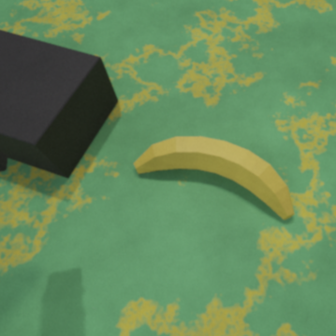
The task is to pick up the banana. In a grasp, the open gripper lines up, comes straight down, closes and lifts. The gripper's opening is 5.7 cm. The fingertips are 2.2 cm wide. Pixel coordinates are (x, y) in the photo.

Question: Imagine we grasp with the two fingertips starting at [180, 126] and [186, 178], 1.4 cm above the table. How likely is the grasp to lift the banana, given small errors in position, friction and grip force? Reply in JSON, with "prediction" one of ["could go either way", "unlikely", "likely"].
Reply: {"prediction": "could go either way"}
